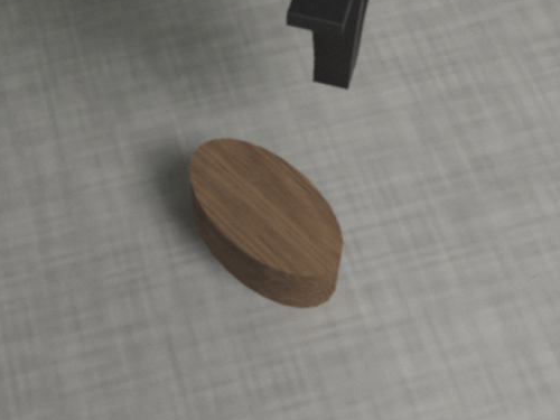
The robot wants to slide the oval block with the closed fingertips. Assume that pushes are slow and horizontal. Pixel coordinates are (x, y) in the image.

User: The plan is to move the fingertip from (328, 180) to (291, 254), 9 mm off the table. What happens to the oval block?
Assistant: It slides, and turns clockwise by about 40° (seen from above).
